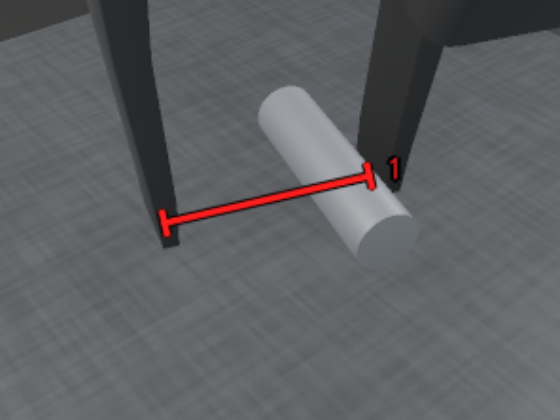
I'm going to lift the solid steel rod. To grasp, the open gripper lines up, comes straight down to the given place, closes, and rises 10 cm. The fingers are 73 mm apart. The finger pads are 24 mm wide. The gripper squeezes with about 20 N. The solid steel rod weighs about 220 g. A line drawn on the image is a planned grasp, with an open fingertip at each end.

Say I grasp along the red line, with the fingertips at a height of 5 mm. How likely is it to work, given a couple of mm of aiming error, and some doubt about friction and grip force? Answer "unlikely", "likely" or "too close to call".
likely
